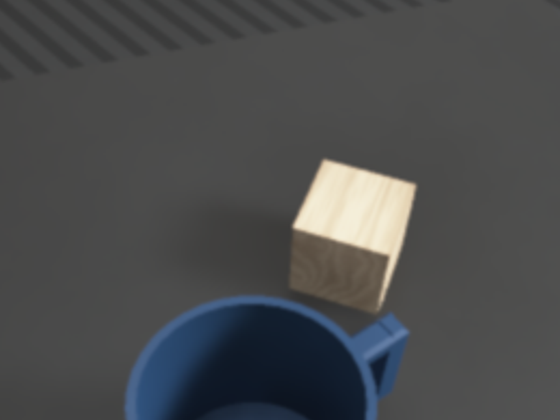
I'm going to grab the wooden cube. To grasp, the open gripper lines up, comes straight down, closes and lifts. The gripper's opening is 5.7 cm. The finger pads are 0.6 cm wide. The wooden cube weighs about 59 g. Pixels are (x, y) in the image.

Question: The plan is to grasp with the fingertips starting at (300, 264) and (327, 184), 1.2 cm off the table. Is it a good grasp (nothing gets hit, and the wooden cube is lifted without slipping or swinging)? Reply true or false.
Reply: false
